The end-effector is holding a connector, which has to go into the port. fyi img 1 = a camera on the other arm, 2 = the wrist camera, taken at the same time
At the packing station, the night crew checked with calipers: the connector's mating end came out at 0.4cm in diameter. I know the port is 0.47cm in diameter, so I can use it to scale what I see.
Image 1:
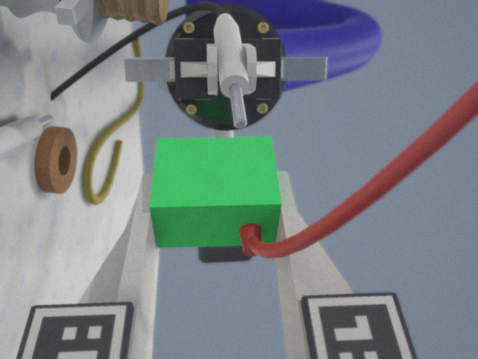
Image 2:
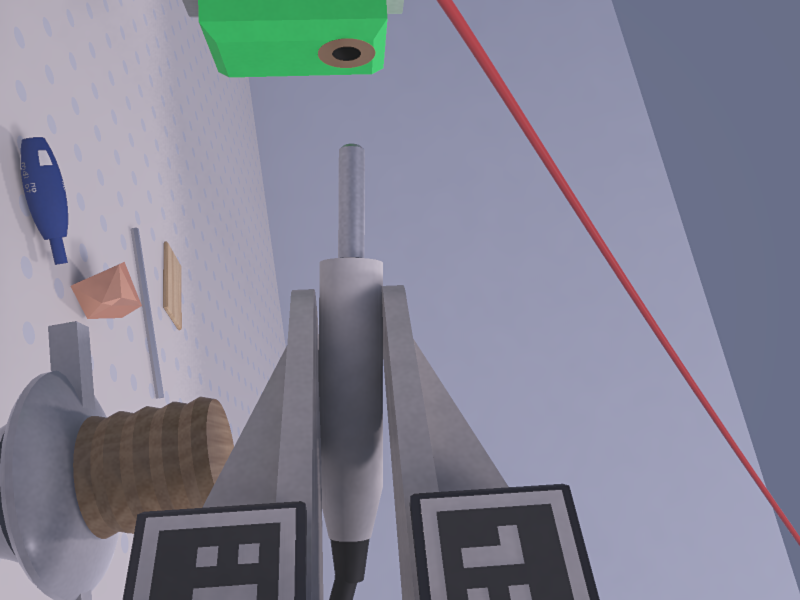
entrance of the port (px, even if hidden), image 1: (244, 157)
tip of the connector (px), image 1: (240, 125)
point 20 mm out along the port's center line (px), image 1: (240, 110)
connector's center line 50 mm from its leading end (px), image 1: (226, 32)
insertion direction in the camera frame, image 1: [0.05, 0.74, -0.67]
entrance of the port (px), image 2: (346, 53)
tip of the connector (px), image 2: (351, 146)
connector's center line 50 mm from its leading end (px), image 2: (350, 479)
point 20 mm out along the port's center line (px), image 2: (352, 172)
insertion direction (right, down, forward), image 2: [-0.06, -0.99, 0.15]
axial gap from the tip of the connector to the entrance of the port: 16.8 mm
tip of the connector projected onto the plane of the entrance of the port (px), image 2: (346, 44)
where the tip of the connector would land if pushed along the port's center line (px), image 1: (243, 164)
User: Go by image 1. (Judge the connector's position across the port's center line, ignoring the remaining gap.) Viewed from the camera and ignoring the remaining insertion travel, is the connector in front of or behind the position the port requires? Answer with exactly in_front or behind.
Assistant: behind
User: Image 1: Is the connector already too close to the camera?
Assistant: No
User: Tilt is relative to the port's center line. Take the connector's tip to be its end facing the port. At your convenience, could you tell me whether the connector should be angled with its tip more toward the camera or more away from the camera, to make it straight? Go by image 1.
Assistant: Toward
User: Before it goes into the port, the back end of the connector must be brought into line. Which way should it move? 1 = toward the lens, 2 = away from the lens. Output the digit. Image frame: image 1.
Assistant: 2
